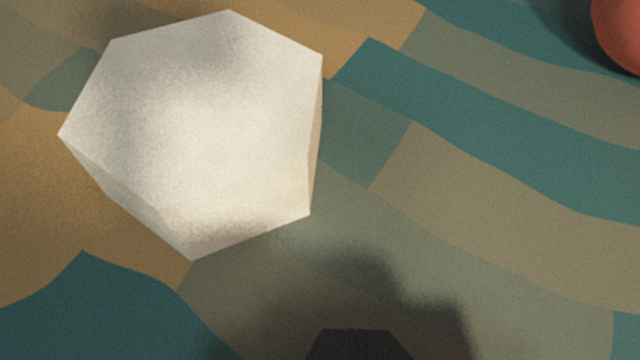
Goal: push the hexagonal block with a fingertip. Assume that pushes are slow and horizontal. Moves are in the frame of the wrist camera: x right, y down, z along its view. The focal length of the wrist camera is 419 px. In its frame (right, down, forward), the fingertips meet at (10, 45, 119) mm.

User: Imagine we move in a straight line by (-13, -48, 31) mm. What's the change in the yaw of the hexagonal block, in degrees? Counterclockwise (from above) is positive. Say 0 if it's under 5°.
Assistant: 13
